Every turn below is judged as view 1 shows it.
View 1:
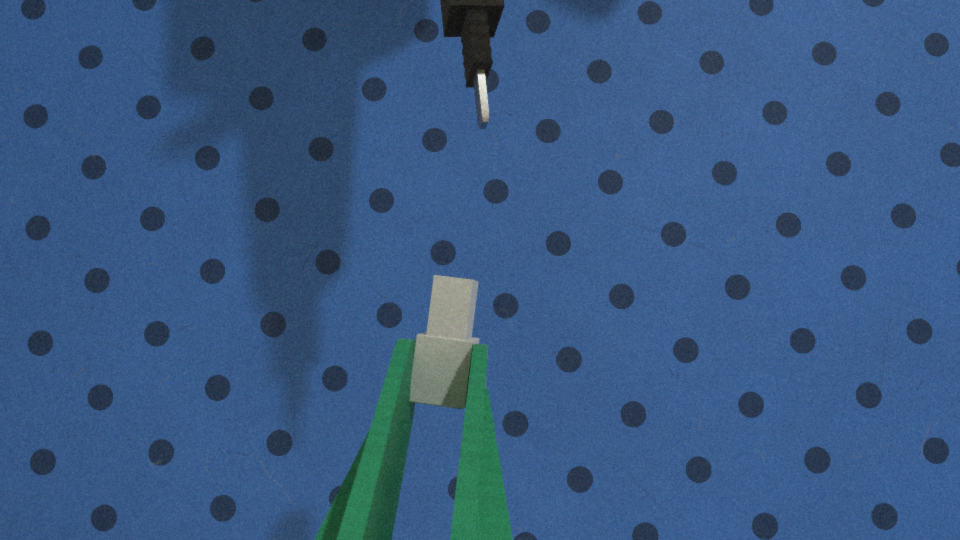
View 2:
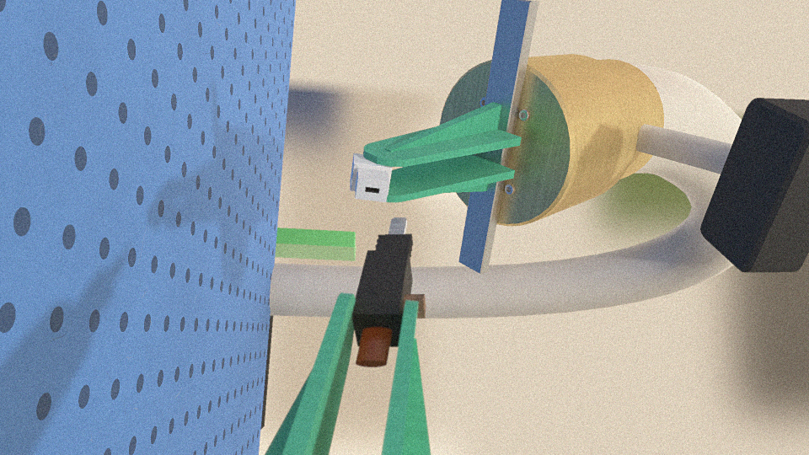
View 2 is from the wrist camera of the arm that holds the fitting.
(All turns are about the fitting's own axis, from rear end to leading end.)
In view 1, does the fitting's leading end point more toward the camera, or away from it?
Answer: Toward
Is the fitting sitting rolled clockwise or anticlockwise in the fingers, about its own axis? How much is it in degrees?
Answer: Clockwise, 9 degrees
